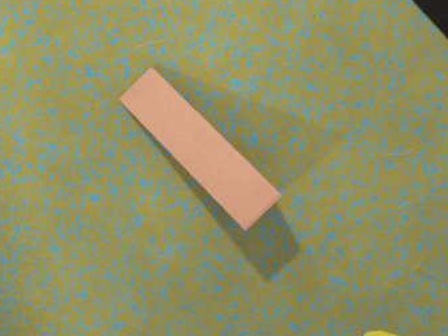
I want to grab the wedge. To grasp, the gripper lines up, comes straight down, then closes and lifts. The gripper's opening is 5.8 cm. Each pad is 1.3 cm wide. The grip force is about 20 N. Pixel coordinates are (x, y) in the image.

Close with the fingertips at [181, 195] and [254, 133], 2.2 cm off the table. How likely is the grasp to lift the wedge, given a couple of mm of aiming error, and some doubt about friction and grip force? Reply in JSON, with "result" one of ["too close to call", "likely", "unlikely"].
{"result": "likely"}
